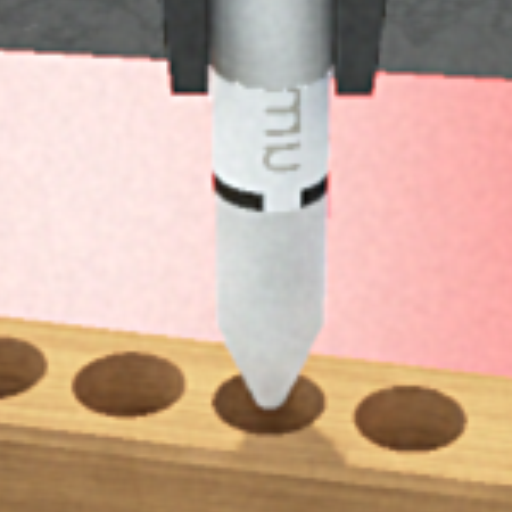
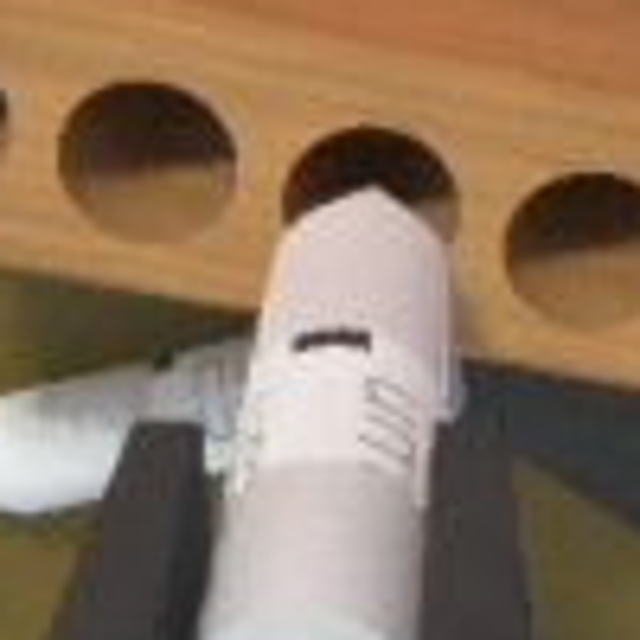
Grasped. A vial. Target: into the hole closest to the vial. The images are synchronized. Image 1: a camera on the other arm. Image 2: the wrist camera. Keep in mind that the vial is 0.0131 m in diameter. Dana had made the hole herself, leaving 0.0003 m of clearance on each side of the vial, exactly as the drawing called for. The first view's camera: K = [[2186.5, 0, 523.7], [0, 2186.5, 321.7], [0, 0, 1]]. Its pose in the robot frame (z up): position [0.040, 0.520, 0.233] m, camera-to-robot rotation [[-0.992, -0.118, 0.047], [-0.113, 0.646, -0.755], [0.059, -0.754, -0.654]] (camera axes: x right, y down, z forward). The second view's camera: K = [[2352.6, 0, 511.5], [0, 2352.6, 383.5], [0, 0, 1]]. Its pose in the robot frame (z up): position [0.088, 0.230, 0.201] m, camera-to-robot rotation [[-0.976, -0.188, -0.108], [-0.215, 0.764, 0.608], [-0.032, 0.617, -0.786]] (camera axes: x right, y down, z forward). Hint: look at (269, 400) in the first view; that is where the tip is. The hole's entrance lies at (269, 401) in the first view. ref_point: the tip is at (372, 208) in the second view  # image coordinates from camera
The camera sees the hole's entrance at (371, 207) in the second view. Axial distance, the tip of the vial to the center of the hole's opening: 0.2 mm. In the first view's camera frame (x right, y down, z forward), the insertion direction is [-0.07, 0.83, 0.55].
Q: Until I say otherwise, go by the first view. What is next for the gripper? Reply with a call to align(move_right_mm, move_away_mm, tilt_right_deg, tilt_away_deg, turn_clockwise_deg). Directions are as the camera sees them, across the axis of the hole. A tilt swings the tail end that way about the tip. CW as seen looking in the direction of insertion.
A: align(-0.1, 0.0, 0, 0, 0)
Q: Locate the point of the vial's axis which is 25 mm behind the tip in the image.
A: (270, 221)
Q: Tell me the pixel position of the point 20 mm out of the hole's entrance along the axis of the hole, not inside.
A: (270, 260)
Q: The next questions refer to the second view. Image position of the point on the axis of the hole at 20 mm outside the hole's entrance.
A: (355, 339)
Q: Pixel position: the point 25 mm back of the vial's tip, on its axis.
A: (349, 375)
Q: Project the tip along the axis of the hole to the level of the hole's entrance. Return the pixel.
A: (372, 207)
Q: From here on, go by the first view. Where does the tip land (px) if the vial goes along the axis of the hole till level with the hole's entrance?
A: (269, 401)
